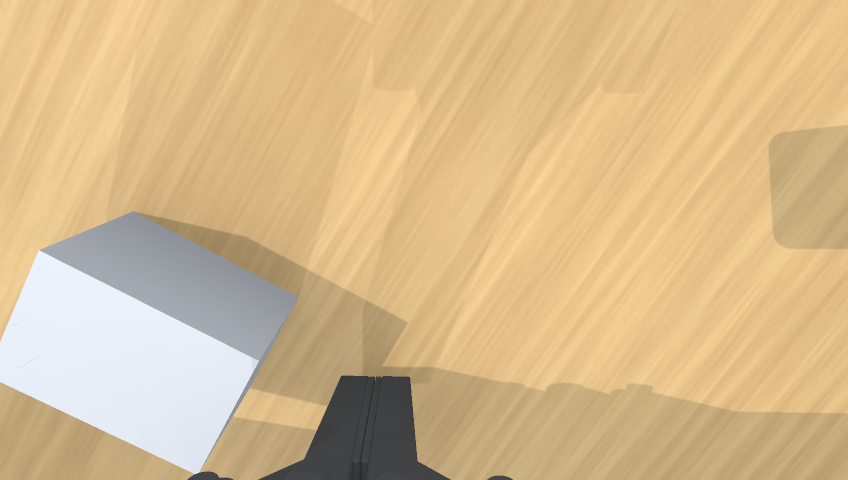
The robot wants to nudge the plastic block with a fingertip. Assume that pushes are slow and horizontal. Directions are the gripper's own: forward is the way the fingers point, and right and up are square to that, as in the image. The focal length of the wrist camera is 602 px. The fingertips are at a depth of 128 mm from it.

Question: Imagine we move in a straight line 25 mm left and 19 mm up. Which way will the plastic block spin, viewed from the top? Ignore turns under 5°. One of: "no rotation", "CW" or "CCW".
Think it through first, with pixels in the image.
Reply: The push goes from (375, 412) to (254, 325).
In the image, it goes mostly left.
The center of mass is at (162, 331). Projected to the push's height, it's at (180, 314).
The push's line passes above the center of mass.
Pushing left, above the center of mass, turns it counterclockwise.
Answer: CCW
